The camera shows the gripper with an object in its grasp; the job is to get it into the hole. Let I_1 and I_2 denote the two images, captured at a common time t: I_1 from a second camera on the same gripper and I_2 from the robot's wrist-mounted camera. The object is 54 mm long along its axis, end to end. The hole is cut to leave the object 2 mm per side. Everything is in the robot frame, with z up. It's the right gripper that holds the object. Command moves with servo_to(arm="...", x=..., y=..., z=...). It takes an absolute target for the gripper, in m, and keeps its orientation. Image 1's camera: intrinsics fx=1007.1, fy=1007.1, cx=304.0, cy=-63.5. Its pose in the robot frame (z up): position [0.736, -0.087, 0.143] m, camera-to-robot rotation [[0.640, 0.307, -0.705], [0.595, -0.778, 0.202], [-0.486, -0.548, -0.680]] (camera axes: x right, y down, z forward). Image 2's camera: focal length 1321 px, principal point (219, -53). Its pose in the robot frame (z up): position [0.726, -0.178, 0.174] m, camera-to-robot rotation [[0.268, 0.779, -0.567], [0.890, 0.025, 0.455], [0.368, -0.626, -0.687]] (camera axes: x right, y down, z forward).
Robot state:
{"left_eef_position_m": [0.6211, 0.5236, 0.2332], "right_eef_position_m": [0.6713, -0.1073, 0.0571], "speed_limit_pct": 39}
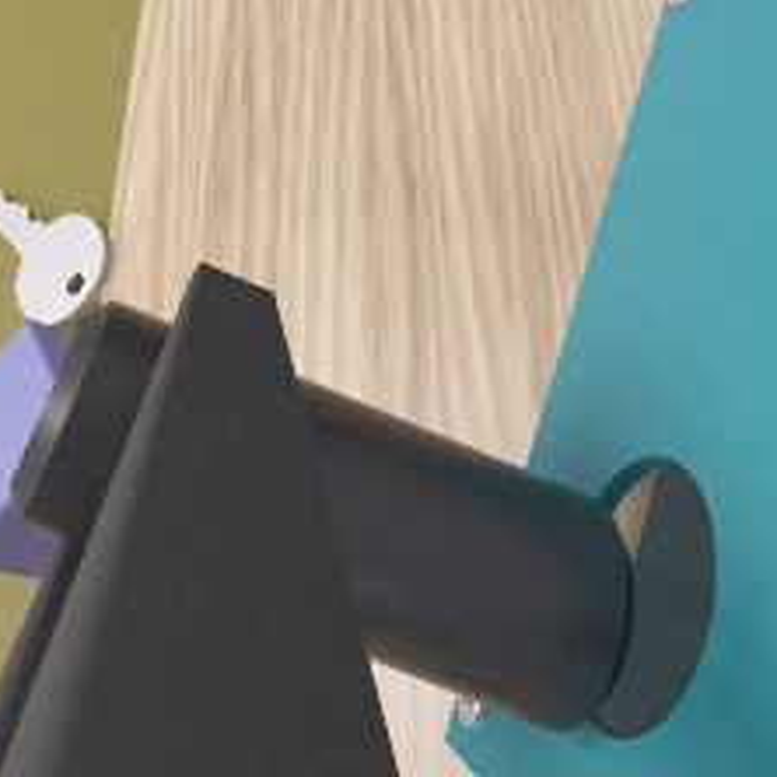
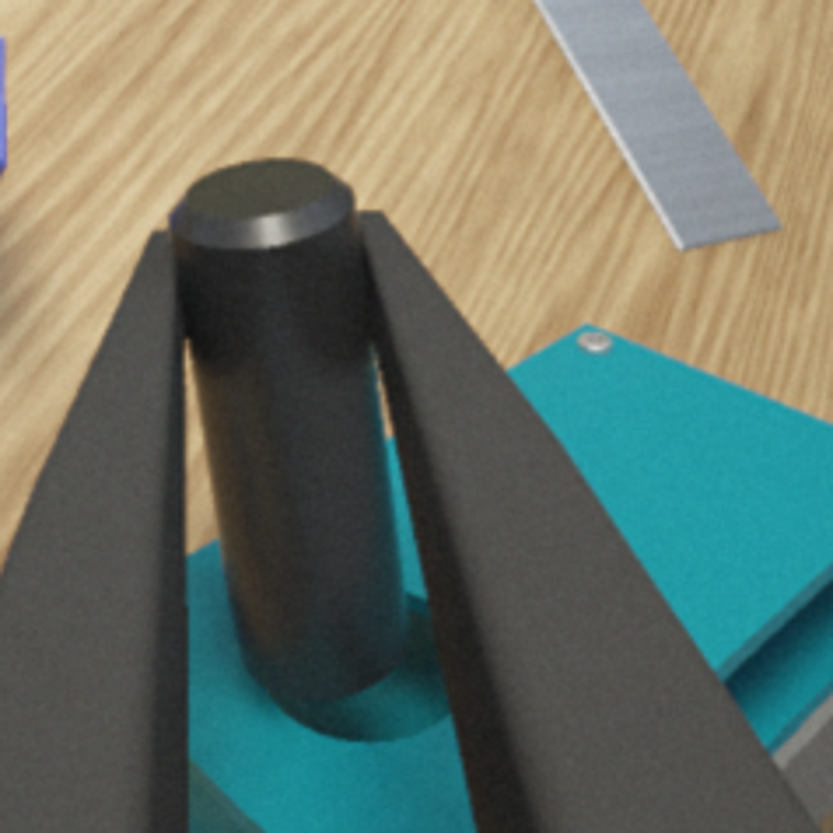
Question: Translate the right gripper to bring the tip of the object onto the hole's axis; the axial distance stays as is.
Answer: servo_to(arm="right", x=0.6718, y=-0.1032, z=0.0586)
